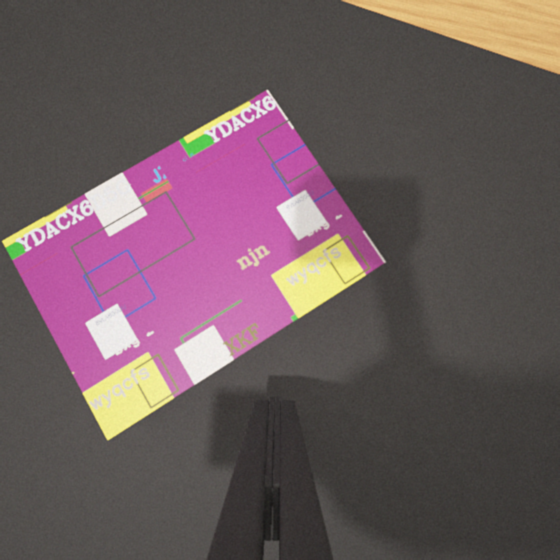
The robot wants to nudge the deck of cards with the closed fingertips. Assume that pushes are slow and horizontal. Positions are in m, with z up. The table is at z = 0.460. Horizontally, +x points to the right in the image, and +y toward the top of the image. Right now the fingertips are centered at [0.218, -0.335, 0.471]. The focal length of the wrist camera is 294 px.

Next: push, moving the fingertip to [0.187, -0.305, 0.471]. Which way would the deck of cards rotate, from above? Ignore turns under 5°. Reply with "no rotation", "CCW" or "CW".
CW

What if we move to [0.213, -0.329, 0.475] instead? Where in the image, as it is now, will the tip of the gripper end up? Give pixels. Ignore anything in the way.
[259, 405]

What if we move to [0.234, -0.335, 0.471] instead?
[325, 418]

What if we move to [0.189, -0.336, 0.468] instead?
[187, 419]

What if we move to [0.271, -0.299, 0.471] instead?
[431, 307]

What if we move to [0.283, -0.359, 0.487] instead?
[522, 538]
